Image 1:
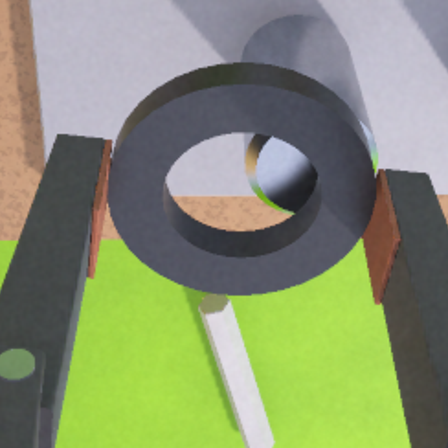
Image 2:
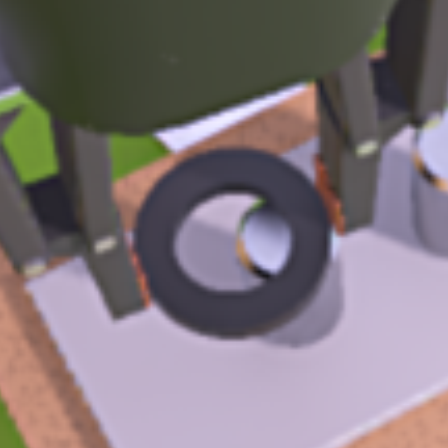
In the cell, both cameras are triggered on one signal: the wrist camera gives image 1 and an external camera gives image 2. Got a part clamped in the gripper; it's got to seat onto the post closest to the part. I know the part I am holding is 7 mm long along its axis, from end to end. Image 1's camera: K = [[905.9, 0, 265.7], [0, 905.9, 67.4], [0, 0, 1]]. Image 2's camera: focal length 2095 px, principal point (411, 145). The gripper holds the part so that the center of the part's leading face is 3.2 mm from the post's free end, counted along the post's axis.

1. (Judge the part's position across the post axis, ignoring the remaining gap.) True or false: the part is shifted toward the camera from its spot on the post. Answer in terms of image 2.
True
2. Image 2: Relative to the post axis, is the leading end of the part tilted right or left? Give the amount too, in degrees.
1° left
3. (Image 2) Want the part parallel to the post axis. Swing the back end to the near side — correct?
no
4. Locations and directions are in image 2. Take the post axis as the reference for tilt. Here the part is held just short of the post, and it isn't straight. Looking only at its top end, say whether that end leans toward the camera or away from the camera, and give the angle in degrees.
Toward the camera, 3°
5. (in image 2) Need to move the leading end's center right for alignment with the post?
yes
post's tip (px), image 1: (312, 169)
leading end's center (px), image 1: (242, 172)
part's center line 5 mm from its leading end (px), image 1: (242, 190)
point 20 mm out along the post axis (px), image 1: (323, 239)
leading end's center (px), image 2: (234, 248)
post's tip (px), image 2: (286, 234)
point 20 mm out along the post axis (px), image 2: (281, 195)
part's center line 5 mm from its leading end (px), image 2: (232, 239)
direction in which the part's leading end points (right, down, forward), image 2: [-0.01, 0.43, 0.90]
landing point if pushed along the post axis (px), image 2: (235, 253)
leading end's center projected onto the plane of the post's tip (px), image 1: (241, 162)
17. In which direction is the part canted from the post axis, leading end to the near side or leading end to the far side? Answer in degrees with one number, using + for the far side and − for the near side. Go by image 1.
-3
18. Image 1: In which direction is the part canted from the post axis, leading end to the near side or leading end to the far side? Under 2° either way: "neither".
near side
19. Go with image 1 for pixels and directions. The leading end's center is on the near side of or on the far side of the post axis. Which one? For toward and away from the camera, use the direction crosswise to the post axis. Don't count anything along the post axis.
near side
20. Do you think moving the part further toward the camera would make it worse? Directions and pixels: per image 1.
Yes
